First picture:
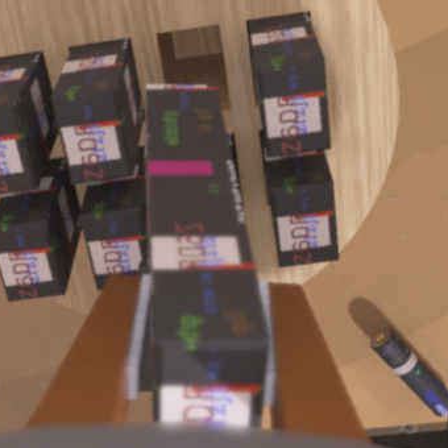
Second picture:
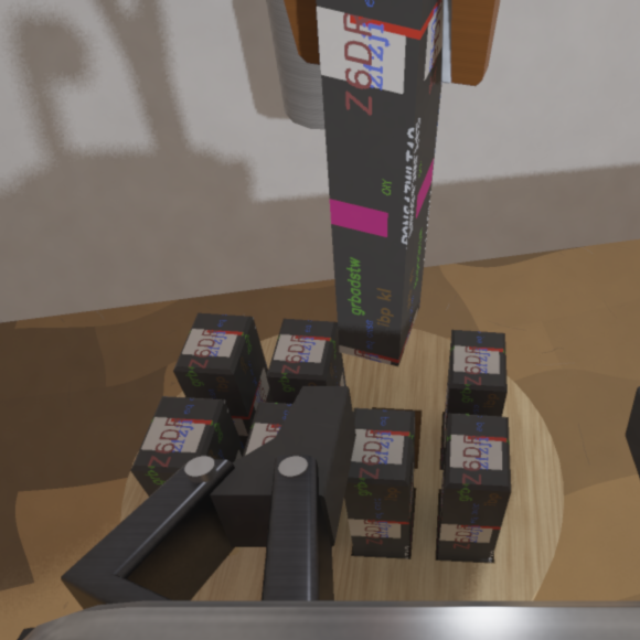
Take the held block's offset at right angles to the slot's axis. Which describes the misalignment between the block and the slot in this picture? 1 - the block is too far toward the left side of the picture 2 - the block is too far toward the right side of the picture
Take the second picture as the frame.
1
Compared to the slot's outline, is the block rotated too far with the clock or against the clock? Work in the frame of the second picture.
with
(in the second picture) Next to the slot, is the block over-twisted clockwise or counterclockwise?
clockwise
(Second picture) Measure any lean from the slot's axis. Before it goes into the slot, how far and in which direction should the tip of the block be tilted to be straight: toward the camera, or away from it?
3° toward the camera
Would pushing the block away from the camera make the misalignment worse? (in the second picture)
Yes
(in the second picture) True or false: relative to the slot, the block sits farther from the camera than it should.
True
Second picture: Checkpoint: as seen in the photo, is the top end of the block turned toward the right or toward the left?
right
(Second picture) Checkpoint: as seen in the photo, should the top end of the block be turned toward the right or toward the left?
left
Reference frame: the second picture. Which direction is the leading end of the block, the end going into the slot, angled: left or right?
left
